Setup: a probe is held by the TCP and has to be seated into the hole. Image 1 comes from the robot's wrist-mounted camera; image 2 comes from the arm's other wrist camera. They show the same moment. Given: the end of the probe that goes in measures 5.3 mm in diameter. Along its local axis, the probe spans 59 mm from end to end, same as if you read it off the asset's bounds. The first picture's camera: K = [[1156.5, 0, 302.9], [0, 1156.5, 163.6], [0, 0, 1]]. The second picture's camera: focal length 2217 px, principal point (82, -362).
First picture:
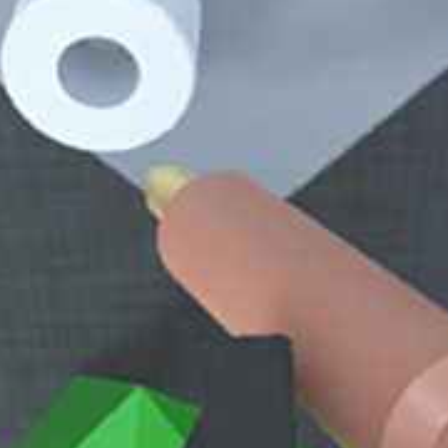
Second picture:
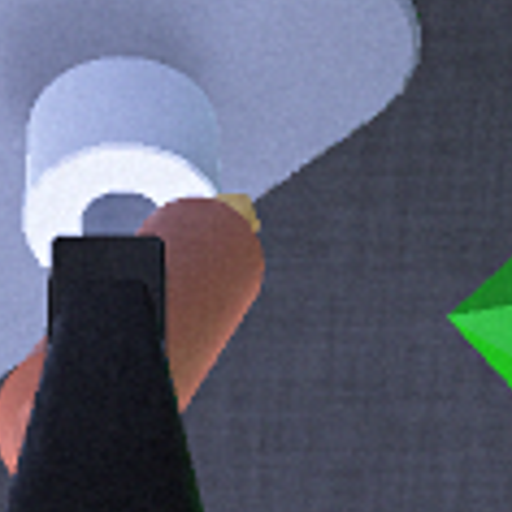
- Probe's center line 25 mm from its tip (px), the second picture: (183, 281)
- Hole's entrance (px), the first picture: (98, 73)
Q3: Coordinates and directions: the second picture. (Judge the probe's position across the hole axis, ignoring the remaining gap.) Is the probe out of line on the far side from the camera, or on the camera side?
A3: On the camera side, 3.0 mm.
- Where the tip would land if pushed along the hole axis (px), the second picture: (246, 195)
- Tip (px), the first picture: (146, 170)
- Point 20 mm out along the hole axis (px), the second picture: (123, 387)
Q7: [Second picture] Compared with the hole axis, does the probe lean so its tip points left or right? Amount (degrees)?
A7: Right, 14°
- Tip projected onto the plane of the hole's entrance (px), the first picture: (146, 168)
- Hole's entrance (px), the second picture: (123, 224)
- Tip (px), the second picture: (246, 198)
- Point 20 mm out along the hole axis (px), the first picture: (70, 195)
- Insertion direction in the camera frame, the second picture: [0.02, -0.46, 0.89]
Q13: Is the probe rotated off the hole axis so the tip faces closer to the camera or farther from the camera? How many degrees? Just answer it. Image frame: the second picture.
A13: Farther, 26°
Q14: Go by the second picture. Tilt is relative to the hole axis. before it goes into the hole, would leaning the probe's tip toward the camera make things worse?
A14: no
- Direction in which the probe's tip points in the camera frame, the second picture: [0.27, -0.03, 0.96]
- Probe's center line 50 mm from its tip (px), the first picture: (397, 381)
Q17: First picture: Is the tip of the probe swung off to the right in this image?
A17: No.
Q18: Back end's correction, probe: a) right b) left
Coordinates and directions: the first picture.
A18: b
